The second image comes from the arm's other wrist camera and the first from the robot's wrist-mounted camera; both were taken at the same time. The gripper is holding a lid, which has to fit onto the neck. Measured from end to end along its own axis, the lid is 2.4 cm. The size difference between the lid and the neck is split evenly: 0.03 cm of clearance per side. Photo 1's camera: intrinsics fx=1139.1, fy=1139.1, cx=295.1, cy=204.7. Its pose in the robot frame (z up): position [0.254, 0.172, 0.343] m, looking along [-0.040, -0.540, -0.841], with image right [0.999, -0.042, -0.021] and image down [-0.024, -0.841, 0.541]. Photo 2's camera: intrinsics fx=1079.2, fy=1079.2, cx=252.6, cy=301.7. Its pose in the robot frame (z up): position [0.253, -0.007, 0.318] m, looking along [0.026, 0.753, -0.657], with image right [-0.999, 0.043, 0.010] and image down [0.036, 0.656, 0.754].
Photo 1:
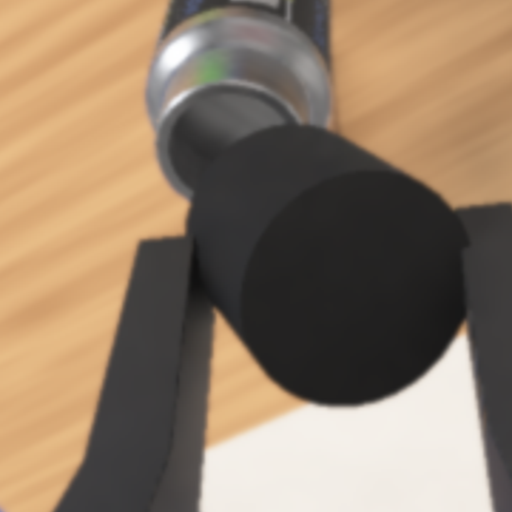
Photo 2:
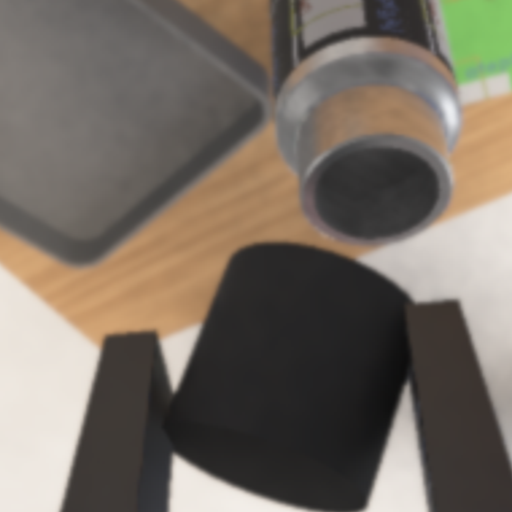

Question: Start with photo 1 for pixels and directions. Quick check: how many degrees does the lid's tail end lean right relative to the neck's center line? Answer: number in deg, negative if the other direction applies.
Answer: 18
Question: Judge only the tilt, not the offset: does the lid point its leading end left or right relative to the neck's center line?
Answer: Left
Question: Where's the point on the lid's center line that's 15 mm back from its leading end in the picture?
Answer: (330, 265)
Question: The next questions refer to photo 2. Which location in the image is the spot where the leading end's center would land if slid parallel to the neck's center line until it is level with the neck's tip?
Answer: (317, 195)
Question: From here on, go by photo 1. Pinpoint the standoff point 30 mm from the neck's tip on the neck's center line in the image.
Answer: (213, 284)
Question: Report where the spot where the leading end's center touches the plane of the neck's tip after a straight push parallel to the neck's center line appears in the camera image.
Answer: (291, 151)
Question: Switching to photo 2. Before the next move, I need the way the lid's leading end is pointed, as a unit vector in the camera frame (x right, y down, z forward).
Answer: [0.33, -0.86, 0.39]
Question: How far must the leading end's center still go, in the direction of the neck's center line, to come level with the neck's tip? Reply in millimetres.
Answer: 18.3 mm
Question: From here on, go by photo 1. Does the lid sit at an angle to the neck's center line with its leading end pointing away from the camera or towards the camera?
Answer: Away
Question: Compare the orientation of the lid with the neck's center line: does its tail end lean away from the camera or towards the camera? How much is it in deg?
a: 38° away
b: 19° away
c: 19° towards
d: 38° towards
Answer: c
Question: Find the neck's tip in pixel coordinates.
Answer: (231, 151)
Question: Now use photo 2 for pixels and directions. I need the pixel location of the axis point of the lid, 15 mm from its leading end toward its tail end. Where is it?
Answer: (286, 403)
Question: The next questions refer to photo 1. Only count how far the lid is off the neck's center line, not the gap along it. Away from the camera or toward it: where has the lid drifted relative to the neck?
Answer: Toward it
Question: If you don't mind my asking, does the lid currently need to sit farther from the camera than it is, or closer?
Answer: farther
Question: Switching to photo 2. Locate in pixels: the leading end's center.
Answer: (324, 296)
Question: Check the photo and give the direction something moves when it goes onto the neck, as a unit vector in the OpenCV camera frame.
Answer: [-0.01, -0.75, 0.66]
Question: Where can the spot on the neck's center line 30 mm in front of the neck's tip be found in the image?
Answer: (397, 370)
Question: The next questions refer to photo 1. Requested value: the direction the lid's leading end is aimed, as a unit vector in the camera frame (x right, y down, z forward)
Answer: [-0.32, -0.26, 0.91]
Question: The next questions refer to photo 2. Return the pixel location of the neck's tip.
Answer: (376, 195)
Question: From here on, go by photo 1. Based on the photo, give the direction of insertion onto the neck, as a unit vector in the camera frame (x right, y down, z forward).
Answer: [0.02, -0.54, 0.84]
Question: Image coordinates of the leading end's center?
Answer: (287, 227)
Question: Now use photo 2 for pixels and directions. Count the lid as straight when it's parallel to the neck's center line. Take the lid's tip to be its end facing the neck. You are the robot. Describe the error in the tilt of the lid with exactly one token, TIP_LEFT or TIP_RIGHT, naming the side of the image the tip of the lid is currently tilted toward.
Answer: TIP_RIGHT
